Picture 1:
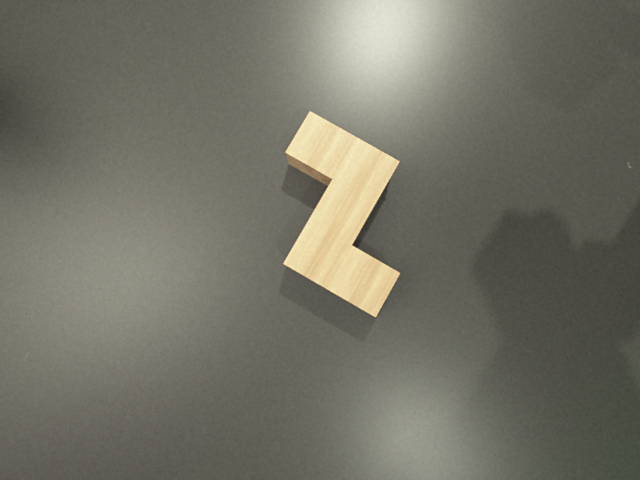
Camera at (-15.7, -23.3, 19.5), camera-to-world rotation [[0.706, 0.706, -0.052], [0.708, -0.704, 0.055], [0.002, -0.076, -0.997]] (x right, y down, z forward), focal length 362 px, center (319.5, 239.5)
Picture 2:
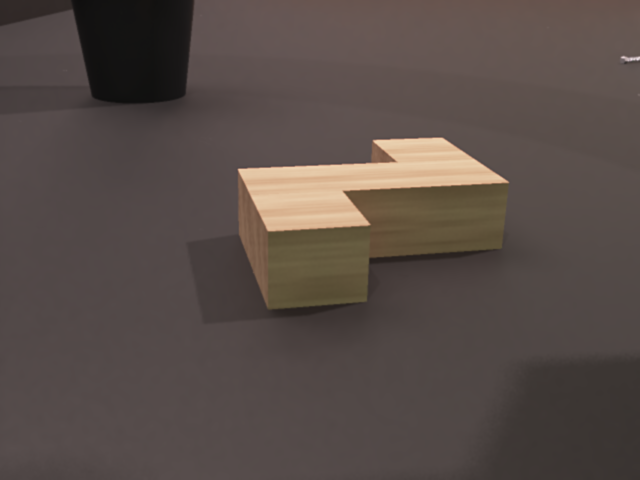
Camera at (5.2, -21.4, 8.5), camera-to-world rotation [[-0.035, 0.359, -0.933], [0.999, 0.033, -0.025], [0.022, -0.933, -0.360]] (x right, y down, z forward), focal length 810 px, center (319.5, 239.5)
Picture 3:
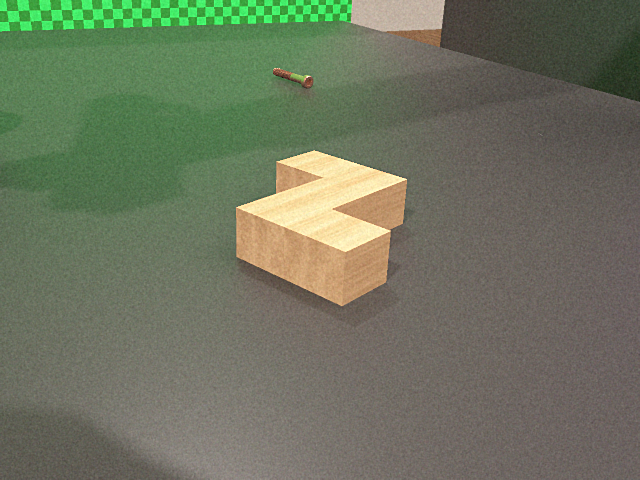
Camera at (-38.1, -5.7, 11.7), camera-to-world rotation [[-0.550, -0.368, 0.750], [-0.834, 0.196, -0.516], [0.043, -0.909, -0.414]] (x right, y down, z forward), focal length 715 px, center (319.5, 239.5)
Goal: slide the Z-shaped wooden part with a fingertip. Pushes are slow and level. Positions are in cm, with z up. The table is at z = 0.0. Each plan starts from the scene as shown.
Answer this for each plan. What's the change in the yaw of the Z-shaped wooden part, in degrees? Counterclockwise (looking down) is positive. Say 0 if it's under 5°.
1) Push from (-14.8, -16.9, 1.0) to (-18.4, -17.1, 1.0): 33
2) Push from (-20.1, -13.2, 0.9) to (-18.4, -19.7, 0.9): 26
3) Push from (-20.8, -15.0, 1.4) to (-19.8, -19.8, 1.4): 26
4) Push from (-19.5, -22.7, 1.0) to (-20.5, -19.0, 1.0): -19
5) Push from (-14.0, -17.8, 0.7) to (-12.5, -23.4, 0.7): -37
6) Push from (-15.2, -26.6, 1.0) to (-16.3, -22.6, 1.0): 0
